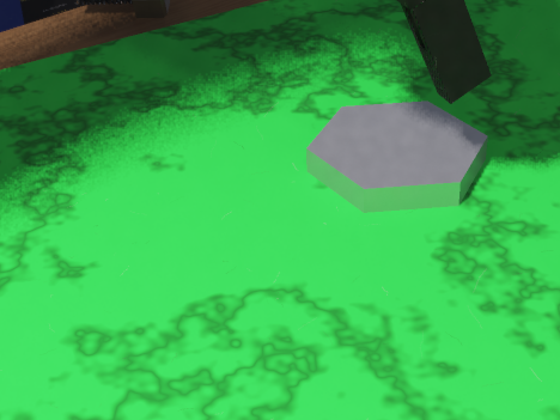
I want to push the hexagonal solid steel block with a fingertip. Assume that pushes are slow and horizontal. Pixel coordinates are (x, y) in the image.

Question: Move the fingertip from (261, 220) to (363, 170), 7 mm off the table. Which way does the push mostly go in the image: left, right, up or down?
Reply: right

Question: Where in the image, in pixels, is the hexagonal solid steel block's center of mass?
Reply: (397, 153)

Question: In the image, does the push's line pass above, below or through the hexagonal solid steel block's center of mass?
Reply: Through it

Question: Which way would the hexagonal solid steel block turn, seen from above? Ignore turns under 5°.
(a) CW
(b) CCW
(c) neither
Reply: c
